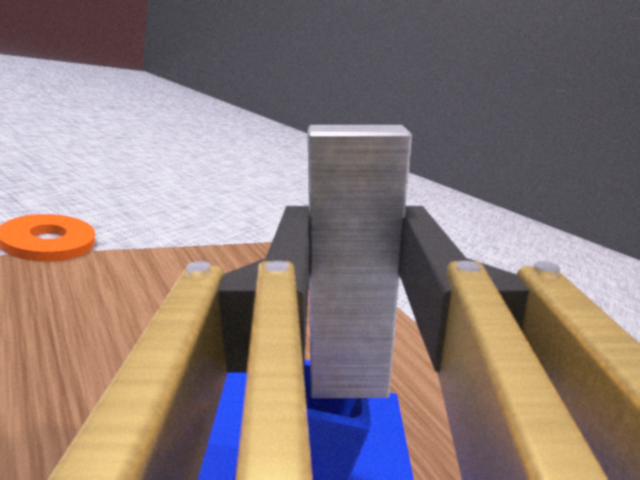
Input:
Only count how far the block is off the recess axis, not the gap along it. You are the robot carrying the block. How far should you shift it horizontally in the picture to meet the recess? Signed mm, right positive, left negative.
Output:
-10.8 mm

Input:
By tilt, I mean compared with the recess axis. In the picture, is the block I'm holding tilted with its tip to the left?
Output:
No
